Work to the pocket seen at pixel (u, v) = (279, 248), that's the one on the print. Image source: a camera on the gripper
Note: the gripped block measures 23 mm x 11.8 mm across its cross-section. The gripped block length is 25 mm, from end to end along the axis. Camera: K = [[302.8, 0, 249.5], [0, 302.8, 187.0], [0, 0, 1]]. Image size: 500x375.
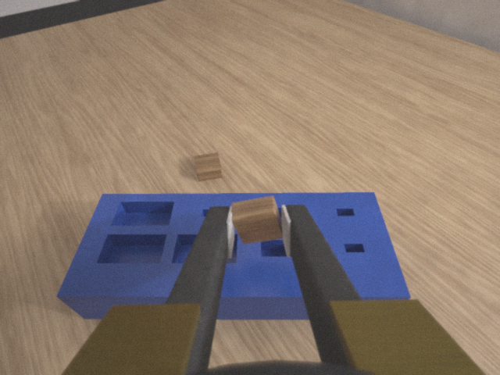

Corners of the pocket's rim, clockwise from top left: (260, 239), (297, 239), (299, 256), (261, 256)
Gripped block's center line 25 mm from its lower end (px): (252, 207)
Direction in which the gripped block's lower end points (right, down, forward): [0.26, 0.64, 0.72]
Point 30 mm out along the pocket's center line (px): (282, 220)
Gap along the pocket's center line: 22.6 mm
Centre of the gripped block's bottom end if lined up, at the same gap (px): (281, 227)
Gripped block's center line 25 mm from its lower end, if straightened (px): (263, 206)
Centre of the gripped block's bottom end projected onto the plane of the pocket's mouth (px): (262, 253)
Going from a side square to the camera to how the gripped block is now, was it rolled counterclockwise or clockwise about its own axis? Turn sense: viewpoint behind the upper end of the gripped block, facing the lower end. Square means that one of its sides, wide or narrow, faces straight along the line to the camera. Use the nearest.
Clockwise
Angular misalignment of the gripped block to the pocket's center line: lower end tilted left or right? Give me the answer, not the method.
Right
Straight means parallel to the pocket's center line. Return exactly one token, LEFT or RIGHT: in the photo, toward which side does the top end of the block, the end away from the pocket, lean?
LEFT
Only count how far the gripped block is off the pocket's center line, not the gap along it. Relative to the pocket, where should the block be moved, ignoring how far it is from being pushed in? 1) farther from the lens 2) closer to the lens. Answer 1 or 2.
1
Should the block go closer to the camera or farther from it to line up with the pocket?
Farther
